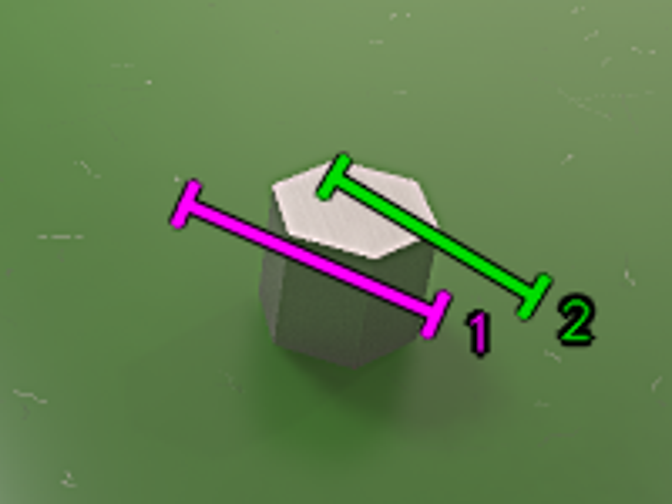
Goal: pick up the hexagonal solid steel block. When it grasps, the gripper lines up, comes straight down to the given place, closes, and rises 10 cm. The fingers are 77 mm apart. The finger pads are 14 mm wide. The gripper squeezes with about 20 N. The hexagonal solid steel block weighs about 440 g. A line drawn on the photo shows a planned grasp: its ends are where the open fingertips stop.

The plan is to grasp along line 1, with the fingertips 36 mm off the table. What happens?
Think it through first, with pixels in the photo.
Open fingertips: [185, 204] and [435, 314]
Way in: clear.
The fingers overlap it by 3 mm from their tips.
They meet a corner or a slope.
That's too steep for friction to hold.
Answer: It slips out as the fingers close.
